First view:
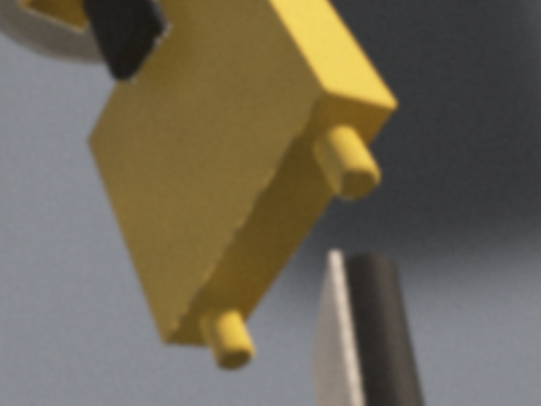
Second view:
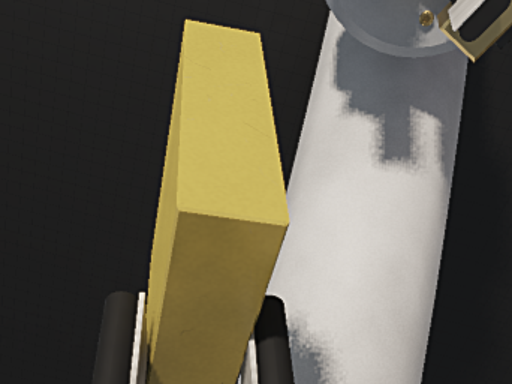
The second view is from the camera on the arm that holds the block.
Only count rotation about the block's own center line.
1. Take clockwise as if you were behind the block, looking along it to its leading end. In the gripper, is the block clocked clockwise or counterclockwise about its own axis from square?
Clockwise
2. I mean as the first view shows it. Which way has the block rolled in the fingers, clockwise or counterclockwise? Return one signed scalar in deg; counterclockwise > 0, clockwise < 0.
8
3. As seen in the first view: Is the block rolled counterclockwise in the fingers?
Yes
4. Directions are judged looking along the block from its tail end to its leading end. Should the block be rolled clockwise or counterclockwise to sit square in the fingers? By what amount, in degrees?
8° counterclockwise
